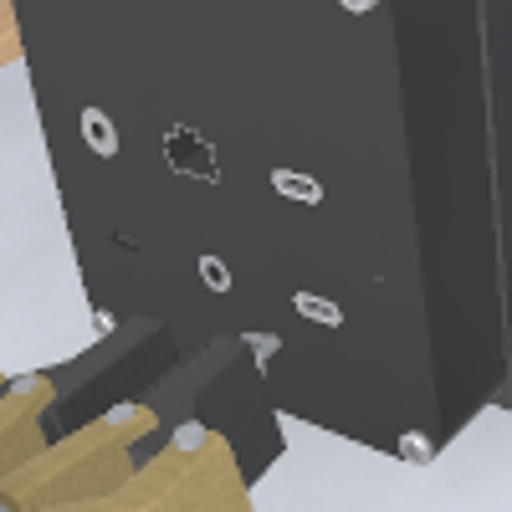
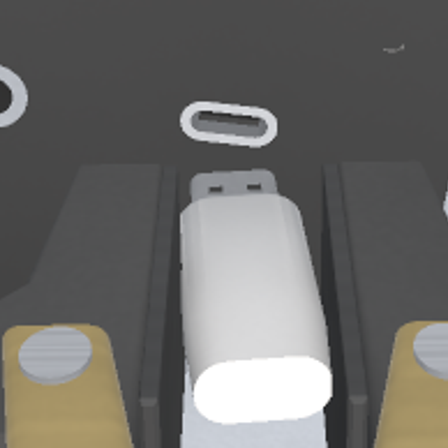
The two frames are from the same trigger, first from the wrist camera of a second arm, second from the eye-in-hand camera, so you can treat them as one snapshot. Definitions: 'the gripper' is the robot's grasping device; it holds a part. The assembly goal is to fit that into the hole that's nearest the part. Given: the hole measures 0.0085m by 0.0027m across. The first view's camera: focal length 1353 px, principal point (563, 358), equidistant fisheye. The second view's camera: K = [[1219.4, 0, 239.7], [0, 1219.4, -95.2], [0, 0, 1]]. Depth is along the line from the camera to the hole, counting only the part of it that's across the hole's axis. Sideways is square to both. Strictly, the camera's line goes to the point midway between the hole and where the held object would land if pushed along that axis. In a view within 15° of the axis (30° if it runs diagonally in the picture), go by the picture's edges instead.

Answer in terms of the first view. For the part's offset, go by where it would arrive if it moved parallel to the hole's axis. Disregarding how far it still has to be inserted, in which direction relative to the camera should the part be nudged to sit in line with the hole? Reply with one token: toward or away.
away

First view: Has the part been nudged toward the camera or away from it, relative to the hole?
Toward it

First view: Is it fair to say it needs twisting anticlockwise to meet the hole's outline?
No

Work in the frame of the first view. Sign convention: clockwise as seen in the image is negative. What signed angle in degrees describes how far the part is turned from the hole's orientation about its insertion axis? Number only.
8

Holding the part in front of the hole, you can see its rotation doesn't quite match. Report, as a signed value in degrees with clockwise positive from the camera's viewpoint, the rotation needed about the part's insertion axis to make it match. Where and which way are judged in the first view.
+8 degrees

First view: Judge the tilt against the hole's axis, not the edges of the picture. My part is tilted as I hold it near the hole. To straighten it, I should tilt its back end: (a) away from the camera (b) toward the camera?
a

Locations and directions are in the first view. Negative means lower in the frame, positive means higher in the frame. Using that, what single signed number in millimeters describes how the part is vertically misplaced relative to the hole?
+1.8 mm
